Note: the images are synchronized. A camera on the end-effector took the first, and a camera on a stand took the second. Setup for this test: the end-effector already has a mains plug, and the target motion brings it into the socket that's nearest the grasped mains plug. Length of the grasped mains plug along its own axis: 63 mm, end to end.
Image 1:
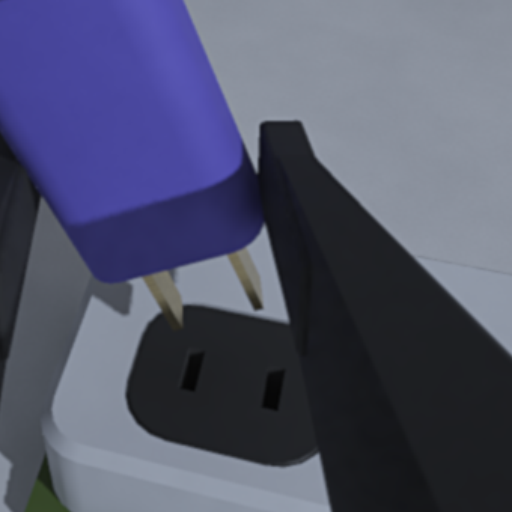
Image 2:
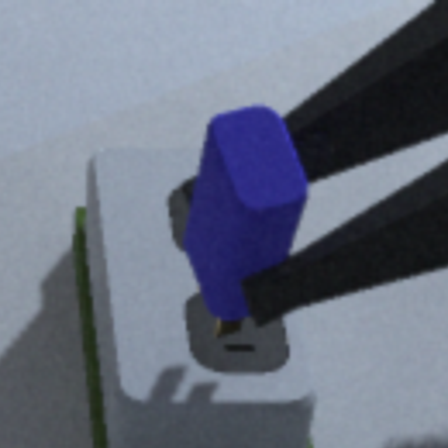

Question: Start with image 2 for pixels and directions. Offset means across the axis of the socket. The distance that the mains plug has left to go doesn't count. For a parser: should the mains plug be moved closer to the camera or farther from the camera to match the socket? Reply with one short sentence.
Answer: It should be moved farther from the camera.
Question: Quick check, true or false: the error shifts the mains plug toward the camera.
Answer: True
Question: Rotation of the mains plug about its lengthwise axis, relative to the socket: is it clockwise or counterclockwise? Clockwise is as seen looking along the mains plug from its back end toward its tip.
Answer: counterclockwise
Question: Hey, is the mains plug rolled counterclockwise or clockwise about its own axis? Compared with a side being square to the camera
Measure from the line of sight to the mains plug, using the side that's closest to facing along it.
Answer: counterclockwise
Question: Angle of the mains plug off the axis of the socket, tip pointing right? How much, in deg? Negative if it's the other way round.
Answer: -4
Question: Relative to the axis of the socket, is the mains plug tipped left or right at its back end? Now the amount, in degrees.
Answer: right, 4°
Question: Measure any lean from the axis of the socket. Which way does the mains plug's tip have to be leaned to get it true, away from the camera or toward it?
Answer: Toward
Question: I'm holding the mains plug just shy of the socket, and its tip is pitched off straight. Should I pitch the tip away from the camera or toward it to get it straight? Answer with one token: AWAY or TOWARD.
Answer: TOWARD
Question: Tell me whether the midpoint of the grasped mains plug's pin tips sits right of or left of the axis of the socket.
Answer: left
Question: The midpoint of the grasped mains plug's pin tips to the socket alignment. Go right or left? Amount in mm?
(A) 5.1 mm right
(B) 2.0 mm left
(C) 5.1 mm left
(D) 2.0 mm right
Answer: A
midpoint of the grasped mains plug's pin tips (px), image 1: (217, 305)
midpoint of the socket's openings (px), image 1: (232, 378)
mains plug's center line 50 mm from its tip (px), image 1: (83, 49)
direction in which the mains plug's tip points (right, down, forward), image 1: [0.37, 0.71, 0.60]
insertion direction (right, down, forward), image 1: [0.02, 0.70, 0.71]
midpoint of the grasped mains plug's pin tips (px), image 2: (218, 310)
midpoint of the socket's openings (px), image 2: (236, 330)
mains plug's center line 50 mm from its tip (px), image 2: (249, 193)
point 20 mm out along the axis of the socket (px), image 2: (244, 265)
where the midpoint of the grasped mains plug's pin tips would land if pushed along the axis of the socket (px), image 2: (214, 341)
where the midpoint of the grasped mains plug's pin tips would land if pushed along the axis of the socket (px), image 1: (215, 340)
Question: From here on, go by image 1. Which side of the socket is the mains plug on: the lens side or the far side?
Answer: the far side
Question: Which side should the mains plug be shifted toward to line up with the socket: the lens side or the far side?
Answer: the lens side
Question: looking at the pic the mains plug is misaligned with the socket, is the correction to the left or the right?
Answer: to the right
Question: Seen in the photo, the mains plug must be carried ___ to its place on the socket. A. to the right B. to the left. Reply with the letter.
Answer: A
